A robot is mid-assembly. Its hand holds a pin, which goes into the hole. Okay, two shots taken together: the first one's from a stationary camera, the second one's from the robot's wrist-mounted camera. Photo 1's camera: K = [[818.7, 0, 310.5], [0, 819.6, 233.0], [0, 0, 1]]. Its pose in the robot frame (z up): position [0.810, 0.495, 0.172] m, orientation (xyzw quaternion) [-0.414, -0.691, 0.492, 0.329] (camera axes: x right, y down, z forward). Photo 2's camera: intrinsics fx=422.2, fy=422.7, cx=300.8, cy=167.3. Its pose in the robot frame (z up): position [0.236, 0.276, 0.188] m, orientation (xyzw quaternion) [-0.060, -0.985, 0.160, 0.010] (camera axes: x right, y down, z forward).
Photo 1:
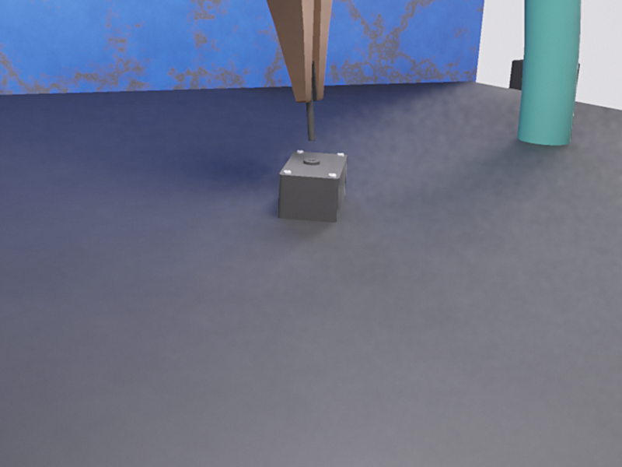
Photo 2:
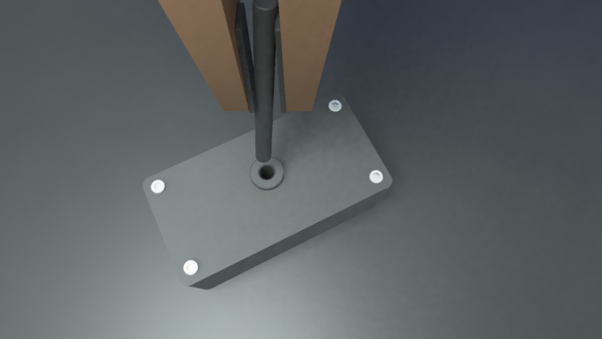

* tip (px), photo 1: (311, 140)
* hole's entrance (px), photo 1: (311, 159)
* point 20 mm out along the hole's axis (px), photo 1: (313, 134)
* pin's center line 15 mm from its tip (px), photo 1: (310, 121)
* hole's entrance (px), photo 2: (266, 171)
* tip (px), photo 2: (263, 156)
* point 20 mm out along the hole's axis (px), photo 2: (262, 153)
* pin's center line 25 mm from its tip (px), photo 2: (263, 112)
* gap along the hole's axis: 15 mm
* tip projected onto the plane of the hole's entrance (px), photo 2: (266, 170)
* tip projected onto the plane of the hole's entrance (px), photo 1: (311, 159)

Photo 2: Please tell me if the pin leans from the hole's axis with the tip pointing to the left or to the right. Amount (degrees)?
7° left

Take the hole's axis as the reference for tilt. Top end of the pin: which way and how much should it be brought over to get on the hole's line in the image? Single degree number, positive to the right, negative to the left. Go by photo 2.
-7°

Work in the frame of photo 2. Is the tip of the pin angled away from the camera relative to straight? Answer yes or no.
no

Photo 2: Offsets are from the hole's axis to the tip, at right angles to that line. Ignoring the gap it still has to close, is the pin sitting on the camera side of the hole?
No

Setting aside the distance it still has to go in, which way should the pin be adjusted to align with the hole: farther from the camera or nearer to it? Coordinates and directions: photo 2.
Nearer
